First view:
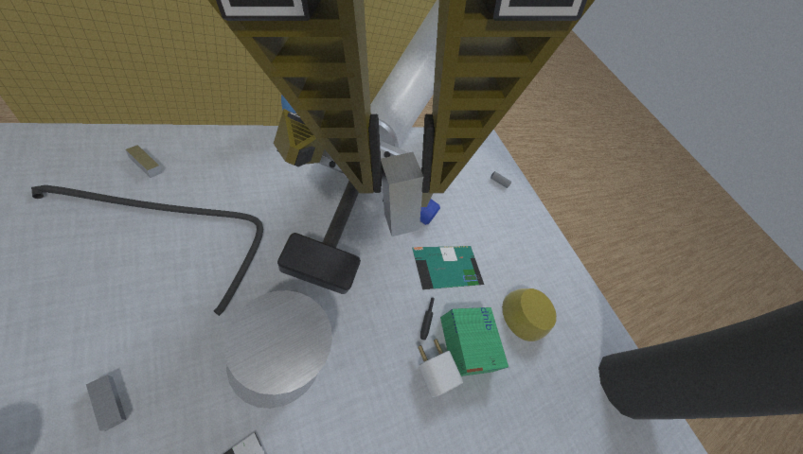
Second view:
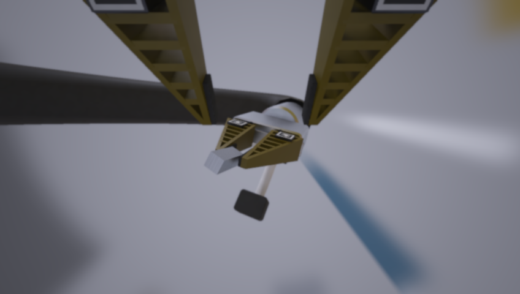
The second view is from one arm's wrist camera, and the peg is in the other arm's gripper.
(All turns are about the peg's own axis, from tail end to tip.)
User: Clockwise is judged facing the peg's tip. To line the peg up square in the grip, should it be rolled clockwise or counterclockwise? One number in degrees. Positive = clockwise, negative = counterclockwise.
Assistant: -16
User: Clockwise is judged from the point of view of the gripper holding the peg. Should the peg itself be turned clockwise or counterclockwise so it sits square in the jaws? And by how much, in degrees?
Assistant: Clockwise, 16°
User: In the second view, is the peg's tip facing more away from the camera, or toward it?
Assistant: Toward
